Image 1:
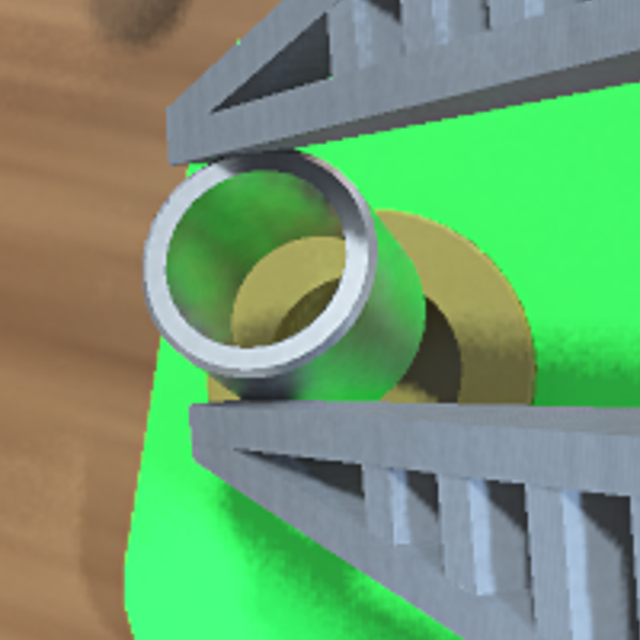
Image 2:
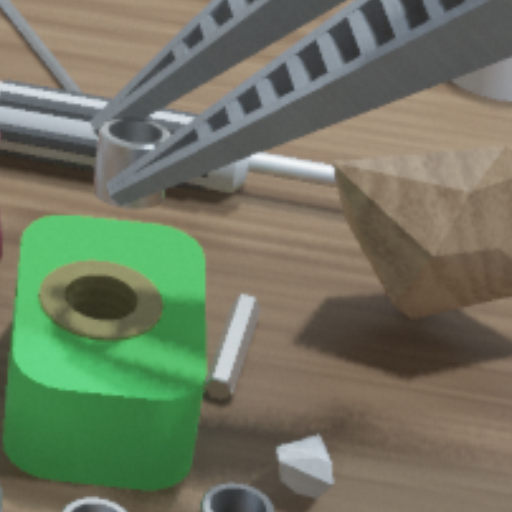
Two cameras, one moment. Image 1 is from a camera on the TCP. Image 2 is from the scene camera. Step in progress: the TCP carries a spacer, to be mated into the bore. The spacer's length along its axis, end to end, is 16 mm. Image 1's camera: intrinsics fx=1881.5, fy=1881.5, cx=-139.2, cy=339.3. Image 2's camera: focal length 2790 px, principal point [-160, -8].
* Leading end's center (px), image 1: [313, 316]
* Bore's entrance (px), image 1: [362, 370]
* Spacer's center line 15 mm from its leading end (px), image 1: [257, 262]
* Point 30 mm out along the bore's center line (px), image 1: [260, 350]
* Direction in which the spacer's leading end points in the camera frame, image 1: [0.46, 0.24, 0.85]
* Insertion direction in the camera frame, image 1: [0.49, 0.07, 0.87]
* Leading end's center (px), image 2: [128, 193]
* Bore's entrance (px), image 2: [101, 297]
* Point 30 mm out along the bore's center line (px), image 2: [114, 195]
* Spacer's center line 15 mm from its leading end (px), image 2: [135, 135]
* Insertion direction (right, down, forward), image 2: [-0.06, 0.85, 0.53]
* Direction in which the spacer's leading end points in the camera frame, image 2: [-0.06, 0.93, 0.37]
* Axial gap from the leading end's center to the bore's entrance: 29 mm
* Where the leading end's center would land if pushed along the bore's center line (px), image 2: [115, 290]
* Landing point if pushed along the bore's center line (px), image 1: [403, 341]

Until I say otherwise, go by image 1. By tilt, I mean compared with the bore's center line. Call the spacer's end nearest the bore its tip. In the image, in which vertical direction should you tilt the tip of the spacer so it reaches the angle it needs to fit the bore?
Up

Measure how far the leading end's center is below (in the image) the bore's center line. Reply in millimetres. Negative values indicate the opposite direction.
-2

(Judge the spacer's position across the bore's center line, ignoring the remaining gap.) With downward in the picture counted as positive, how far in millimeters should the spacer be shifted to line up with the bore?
+2 mm

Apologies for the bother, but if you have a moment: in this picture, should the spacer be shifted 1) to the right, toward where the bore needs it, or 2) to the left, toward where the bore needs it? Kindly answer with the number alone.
2
